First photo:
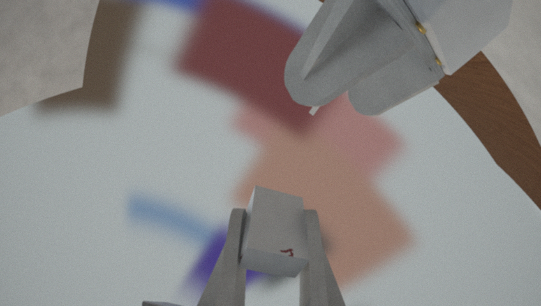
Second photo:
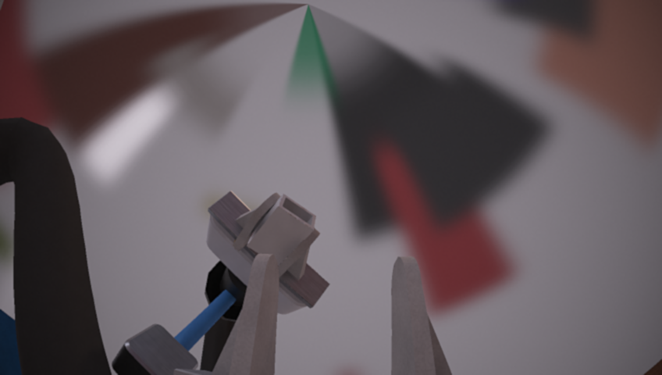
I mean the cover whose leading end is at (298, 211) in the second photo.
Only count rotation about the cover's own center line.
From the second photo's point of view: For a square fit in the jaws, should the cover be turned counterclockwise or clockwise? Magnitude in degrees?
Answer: 18° clockwise
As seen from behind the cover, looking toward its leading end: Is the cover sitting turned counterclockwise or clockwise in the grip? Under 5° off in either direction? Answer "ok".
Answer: clockwise
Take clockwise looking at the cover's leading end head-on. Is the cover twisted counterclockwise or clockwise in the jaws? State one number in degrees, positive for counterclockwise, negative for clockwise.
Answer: +18
